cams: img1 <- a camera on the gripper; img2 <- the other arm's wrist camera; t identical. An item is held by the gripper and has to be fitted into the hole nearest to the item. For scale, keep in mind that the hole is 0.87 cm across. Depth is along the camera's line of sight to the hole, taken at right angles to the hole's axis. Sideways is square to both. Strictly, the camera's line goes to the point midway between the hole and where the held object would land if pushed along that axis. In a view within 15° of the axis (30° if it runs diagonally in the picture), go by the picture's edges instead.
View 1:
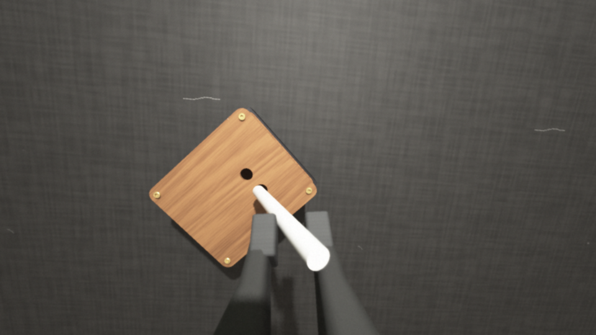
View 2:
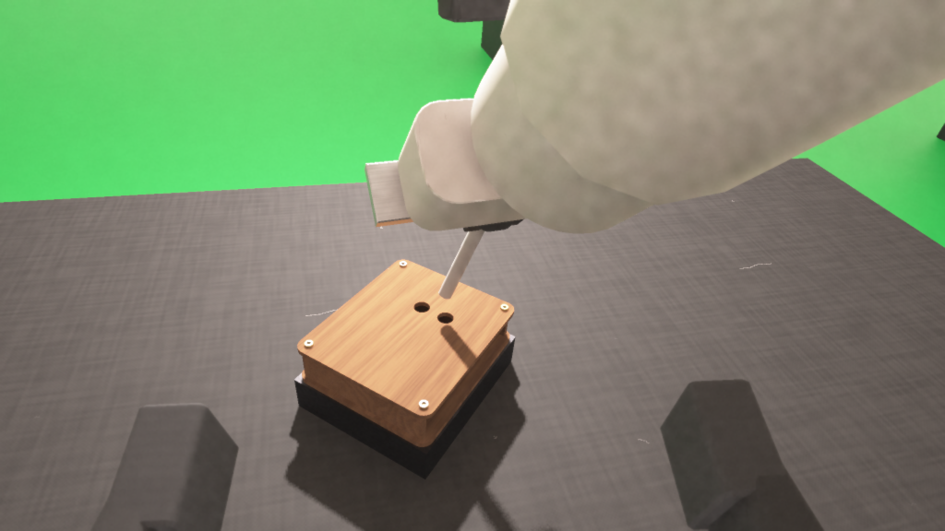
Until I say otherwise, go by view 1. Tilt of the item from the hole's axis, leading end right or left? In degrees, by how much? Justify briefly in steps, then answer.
Leading end at (258, 191)
50 mm back along its center line: (286, 222)
If it were straight, that would be at (239, 227)
The difference has a component of 40.5 px right
At about 2.58 px/mm, that's 40.5 / 2.58 = 15.7 mm
Its tail end leans asin(15.7 / 50) = 18° that way, so its leading end points left
Answer: 18° left
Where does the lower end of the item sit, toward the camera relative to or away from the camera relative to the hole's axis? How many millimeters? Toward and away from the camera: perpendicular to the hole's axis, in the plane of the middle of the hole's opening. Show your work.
View 1: leading end at (258, 191), hole at (261, 190)
View 2: leading end at (444, 294), hole at (445, 317)
Let g be the gap along the axis, d the offset away from view 1's camera, and s the offset to the right in view 1
s ≈ -1.4 mm
In view 1 it looks 1.3 mm out along the axis: 0.3 g + 0.95 d + 0.02 s = 1.3
In view 2 it looks 11.7 mm out along the axis: 0.74 g - 0.67 d - 0.09 s = 11.7
Solving: g = 13.1 mm, d = -2.8 mm
Answer: 2.8 mm toward
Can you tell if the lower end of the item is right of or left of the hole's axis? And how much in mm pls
1.4 mm left
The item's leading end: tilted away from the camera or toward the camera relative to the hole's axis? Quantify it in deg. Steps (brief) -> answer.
Leading end at (258, 191)
50 mm back along its center line: (286, 222)
If it were straight, that would be at (239, 227)
The difference has a component of 20.4 px toward the camera
At about 2.46 px/mm, that's 20.4 / 2.46 = 8.3 mm
Its tail end leans asin(8.3 / 50) = 10° that way, so its leading end points away from the camera
Answer: 10° away
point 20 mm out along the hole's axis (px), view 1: (256, 199)
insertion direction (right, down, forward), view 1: [-0.05, -0.16, 0.99]
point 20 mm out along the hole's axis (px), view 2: (447, 288)
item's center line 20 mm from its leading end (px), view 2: (460, 263)
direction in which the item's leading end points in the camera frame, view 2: [-0.40, 0.79, 0.45]
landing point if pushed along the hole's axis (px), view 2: (443, 314)
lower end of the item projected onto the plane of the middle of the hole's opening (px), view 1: (261, 185)
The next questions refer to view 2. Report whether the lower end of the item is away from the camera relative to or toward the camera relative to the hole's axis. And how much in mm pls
2.9 mm away
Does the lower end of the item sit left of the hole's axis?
yes
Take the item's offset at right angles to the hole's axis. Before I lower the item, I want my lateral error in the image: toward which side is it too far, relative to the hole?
The left.
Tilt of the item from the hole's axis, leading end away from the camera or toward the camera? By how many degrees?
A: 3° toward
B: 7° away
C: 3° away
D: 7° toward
D
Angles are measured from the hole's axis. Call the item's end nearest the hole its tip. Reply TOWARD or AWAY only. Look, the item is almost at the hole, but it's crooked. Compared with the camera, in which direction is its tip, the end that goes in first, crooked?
TOWARD
